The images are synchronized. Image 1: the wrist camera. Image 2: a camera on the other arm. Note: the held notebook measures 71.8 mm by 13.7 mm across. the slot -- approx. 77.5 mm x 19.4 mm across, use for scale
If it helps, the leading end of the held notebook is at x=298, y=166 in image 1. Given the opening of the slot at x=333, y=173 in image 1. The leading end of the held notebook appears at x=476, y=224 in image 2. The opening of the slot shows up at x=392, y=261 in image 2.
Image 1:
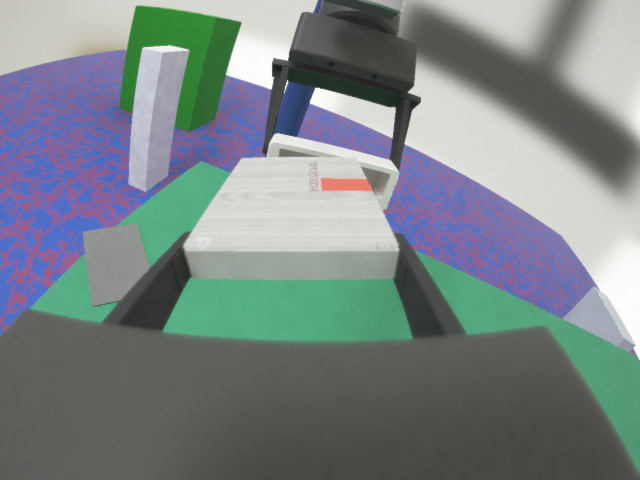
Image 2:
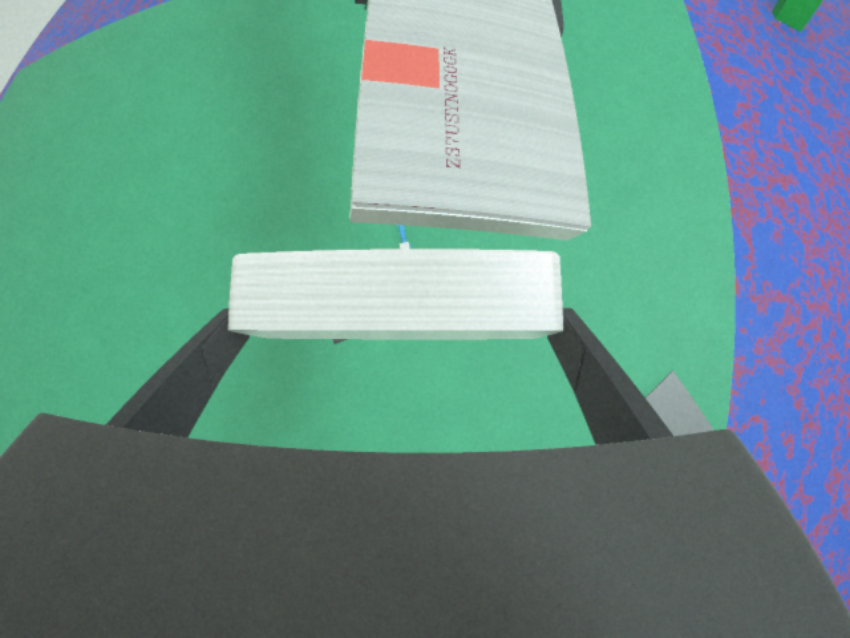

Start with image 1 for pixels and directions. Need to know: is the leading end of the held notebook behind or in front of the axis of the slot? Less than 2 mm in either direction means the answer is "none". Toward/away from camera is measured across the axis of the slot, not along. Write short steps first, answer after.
Image 1: leading end at x=298, y=166, slot at x=333, y=173
Image 2: leading end at x=476, y=224, slot at x=392, y=261
Let g be the gap along the axis, d the offset away from image 1's camera, and s the offset to the right in image 1
s ≈ -22.3 mm
In image 1 it looks -8.6 mm out along the axis: 0.35 g + 0.92 d + 0.14 s = -8.6
In image 2 it looks 11.5 mm out along the axis: 0.97 g - 0.25 d + 0.05 s = 11.5
Solving: g = 10.4 mm, d = -9.9 mm
Answer: In front
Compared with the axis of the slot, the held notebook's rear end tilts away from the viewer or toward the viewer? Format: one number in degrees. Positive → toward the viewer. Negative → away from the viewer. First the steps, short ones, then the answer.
If it were straight, the held notebook would be seen about 19° from end-on
It's seen about 17° from end-on
Its rear end leans 19 - 17 = 2° toward the viewer, so its leading end points away from the viewer
Answer: 2
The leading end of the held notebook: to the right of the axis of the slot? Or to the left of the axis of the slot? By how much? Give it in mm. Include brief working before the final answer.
Leading end at x=298, y=166, slot at x=333, y=173
Gap along the axis ≈ 10.5 mm
Pushed straight in, it lands at x=299, y=161
Its miss has a component of 33.3 px to the left
Scale that way ≈ 1.49 px/mm
Offset = 33.3 / 1.49 = 22.3 mm
Answer: 22.3 mm left
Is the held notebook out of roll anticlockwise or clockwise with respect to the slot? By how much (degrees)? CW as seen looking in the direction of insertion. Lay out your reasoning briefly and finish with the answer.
Across its leading end, its midline runs from x=243, y=167 to x=354, y=167
Matched to the slot, that would run from x=244, y=155 to x=352, y=178
So it's rolled about 13° anticlockwise
Answer: 13° anticlockwise
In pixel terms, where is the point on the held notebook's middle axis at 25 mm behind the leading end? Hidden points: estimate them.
x=297, y=179
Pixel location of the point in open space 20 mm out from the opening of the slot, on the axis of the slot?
x=335, y=185
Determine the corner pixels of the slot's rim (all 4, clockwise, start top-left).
x=279, y=148, x=390, y=174, x=381, y=198, x=274, y=174
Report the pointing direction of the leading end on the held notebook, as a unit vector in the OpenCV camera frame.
[-0.03, -0.51, 0.86]
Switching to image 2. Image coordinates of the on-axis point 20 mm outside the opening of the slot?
x=393, y=198
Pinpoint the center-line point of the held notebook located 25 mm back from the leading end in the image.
x=473, y=148
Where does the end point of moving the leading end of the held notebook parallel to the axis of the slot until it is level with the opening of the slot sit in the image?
x=477, y=259
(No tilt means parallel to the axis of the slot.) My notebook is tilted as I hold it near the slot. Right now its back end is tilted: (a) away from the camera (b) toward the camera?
b
